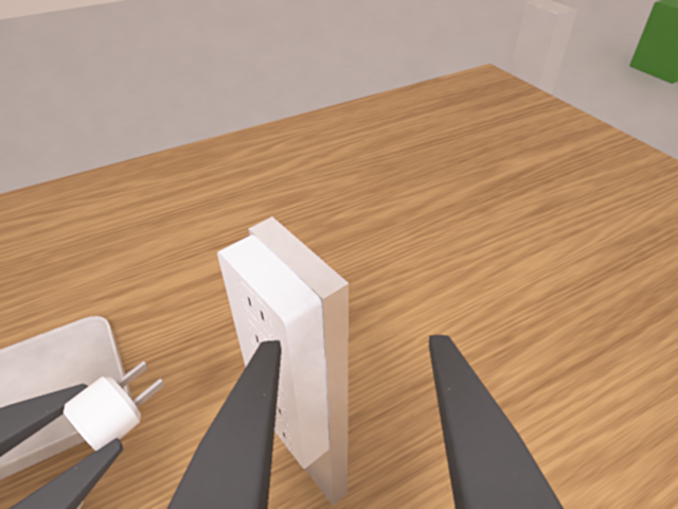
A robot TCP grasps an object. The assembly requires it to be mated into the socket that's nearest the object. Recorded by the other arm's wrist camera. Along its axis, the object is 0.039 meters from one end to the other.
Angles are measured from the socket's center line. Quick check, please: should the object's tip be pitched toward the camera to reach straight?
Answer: Yes

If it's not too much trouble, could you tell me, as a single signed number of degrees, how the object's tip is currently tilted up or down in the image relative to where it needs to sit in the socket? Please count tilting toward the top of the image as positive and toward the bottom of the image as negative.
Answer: +9°

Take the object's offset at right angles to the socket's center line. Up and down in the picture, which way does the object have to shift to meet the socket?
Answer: Up
